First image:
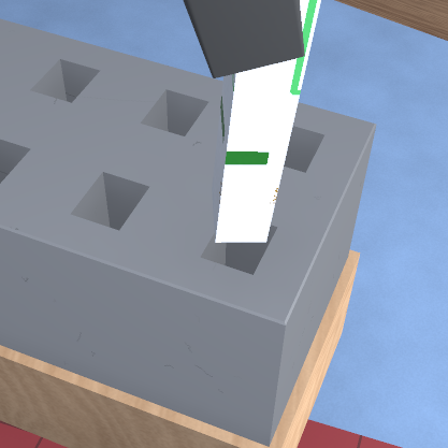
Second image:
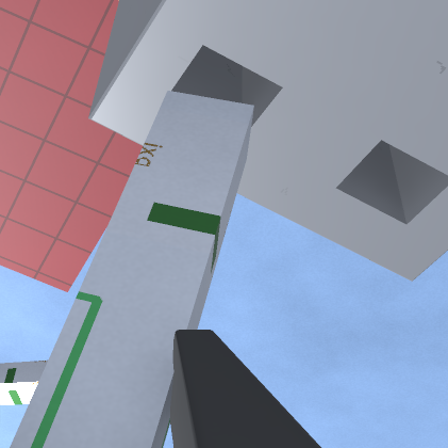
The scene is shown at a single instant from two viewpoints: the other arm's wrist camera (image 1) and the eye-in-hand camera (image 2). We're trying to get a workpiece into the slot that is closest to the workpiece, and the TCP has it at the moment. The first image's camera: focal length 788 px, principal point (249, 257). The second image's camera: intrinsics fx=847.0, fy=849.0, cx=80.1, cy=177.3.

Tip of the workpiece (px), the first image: (238, 216)
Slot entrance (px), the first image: (239, 241)
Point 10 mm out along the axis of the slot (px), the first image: (241, 212)
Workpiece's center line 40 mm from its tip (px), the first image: (258, 93)
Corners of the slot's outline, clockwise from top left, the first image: (227, 211), (277, 227), (253, 274), (200, 257)
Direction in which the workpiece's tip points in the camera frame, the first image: [-0.10, 0.52, 0.85]
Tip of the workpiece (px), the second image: (208, 124)
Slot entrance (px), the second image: (222, 93)
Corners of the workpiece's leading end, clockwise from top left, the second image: (168, 89), (254, 104), (247, 158), (164, 142)
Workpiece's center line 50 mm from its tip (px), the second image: (127, 347)
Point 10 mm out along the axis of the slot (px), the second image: (221, 124)
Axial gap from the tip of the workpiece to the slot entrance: 11.4 mm
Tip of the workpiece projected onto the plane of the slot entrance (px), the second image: (210, 88)
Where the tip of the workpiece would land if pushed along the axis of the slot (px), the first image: (236, 249)
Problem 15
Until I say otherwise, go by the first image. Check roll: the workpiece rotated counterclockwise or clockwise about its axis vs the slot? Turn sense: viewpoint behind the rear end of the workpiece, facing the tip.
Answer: Counterclockwise
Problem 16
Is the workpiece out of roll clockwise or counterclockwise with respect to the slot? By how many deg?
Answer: Counterclockwise, 27 degrees
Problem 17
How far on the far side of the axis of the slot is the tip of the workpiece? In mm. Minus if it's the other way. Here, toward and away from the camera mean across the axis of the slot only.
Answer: -2.4
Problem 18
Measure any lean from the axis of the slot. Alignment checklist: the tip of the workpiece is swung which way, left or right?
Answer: left
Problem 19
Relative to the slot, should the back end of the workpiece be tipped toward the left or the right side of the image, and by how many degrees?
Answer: Toward the left side, 4 degrees
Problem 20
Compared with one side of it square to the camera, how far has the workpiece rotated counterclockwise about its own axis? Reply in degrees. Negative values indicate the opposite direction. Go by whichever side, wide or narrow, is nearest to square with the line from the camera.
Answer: 12
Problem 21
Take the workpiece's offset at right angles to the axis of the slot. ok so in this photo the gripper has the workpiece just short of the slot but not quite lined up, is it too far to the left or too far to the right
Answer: too far to the left
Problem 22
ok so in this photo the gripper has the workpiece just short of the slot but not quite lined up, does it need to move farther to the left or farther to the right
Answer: farther to the right
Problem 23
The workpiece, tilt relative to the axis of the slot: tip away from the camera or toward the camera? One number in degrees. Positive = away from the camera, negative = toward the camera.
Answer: 9
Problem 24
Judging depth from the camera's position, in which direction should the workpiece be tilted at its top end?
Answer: Away from the camera's position
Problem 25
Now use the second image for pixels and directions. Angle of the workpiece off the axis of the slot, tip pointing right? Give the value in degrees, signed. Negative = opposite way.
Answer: 10
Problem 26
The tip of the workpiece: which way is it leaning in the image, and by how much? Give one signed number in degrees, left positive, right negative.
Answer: -10°
